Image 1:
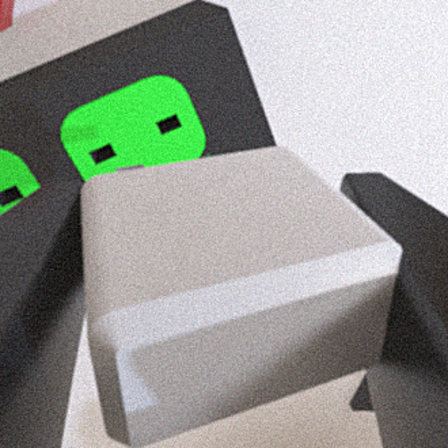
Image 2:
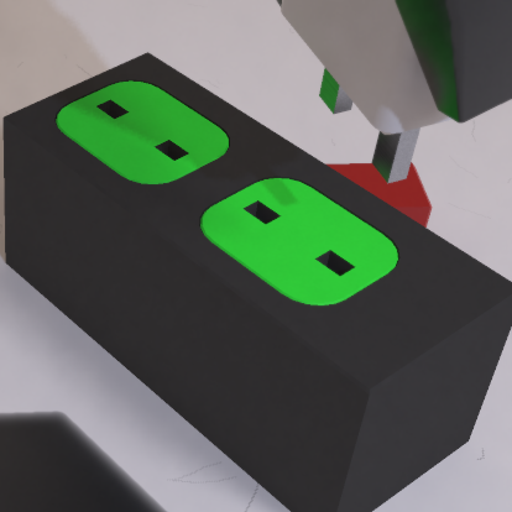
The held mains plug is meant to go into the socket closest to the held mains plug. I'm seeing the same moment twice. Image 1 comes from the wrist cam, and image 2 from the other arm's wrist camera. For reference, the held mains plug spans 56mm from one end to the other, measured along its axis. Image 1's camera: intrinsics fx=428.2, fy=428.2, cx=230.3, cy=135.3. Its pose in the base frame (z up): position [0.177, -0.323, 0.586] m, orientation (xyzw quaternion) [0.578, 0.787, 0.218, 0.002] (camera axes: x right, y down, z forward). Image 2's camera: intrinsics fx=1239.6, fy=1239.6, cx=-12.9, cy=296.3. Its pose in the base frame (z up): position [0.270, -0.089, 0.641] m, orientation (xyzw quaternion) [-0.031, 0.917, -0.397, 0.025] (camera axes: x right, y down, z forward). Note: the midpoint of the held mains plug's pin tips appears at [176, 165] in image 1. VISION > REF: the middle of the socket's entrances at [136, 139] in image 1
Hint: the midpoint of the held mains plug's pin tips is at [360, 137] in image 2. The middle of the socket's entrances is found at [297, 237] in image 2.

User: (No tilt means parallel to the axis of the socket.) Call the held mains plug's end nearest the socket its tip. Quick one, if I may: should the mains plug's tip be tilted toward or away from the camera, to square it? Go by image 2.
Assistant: Toward
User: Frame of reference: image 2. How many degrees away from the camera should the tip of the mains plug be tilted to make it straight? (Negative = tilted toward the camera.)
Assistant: -5.2°
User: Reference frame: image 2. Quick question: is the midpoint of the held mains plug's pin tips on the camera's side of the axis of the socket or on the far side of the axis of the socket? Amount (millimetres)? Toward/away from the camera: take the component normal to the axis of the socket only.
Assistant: 4.4 mm to the camera's side
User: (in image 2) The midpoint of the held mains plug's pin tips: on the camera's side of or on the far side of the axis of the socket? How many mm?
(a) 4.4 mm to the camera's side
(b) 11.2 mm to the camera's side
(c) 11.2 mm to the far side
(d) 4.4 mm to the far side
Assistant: a
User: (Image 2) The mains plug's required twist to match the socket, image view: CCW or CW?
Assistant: CCW
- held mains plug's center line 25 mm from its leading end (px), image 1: [204, 222]
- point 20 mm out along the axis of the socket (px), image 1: [139, 165]
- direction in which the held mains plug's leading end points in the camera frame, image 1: [-0.32, -0.38, 0.87]
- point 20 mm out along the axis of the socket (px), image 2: [311, 165]
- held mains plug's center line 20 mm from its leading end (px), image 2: [379, 57]
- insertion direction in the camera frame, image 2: [0.02, 0.73, 0.68]
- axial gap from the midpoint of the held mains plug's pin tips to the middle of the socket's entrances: 31.9 mm
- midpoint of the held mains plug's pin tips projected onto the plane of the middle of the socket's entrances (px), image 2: [333, 256]
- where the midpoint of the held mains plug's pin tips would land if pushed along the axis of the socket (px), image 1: [162, 122]
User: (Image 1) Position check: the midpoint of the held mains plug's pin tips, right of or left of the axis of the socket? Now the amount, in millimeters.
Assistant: 8.9 mm right
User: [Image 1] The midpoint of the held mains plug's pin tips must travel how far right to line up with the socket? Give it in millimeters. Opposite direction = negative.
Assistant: -8.9
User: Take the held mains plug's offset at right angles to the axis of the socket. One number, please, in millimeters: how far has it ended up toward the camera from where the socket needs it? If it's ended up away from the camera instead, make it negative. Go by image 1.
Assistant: +3.4 mm
